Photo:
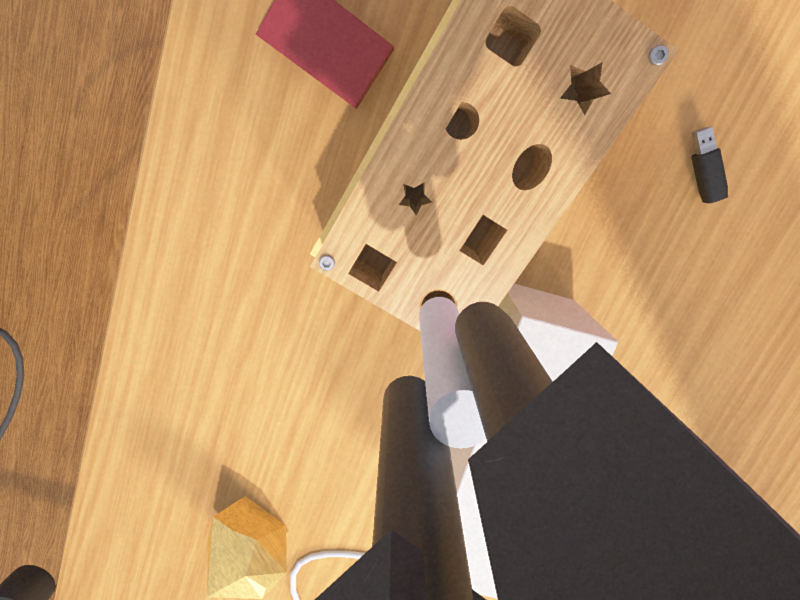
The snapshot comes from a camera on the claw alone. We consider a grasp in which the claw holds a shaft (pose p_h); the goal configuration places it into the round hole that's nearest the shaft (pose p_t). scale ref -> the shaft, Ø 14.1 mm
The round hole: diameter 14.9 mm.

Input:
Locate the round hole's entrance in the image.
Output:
[438, 307]
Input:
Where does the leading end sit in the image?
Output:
[439, 316]
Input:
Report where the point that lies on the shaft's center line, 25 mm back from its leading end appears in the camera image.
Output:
[444, 343]
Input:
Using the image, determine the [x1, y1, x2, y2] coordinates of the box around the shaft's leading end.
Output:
[418, 297, 459, 335]
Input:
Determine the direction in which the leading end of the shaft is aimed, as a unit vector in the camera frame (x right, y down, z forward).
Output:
[0.00, -0.29, 0.96]
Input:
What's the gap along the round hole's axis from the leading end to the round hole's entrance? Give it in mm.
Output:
39.2 mm
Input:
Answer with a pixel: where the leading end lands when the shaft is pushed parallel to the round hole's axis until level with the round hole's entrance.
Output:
[434, 286]
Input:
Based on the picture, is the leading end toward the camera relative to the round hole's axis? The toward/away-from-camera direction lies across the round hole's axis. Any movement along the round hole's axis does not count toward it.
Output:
yes
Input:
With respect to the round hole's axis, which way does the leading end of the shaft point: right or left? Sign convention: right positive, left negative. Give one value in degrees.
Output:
-1
